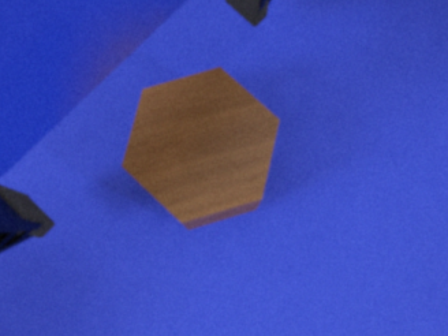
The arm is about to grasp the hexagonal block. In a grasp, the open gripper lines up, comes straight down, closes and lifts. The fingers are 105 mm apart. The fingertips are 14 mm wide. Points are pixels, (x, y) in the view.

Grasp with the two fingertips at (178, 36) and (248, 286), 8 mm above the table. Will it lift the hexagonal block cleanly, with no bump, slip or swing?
Yes.
